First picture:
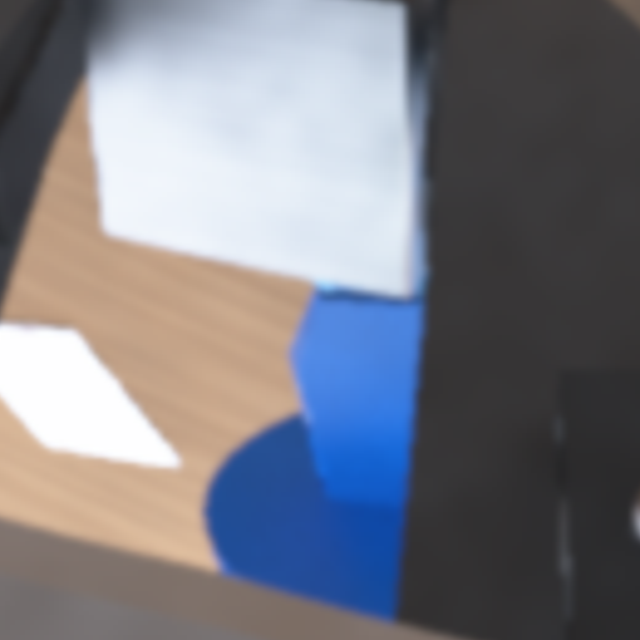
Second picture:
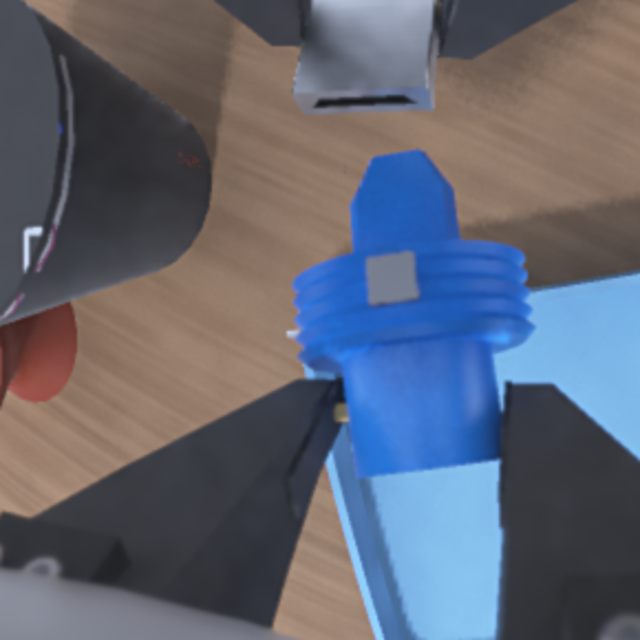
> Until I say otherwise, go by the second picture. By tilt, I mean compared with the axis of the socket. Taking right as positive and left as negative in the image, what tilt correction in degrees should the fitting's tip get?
9°
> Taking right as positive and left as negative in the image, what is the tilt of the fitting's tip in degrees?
-9°
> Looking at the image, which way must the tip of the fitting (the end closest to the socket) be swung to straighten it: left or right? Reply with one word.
right
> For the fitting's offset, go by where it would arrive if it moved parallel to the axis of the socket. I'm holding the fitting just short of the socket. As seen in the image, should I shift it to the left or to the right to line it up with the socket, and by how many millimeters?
To the left, 7.5 mm
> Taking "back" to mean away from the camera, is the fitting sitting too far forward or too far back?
too far back
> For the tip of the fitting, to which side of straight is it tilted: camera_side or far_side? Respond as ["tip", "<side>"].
["tip", "far_side"]
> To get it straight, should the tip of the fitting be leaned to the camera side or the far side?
Lean it 3° to the camera side.
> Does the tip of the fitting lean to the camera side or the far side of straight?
It leans to the far side, by 3°.
